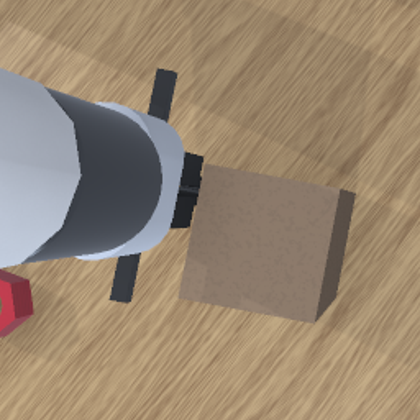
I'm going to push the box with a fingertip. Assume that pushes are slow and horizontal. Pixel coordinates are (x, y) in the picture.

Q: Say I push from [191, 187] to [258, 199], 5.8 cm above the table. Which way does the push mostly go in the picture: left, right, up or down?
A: right

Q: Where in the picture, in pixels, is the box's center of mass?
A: [278, 238]

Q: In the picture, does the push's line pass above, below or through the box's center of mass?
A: Above it

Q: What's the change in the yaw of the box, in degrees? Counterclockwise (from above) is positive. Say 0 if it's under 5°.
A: -17
